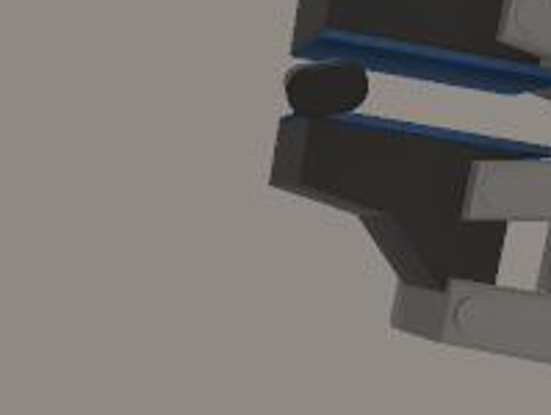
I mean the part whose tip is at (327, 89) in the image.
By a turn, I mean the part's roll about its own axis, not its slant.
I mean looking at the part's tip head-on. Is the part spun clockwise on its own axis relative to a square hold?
No
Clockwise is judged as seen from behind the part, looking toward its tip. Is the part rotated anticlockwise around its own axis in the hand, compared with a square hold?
No
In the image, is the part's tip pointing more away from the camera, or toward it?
Toward
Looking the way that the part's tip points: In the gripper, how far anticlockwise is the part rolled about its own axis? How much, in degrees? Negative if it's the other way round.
-18
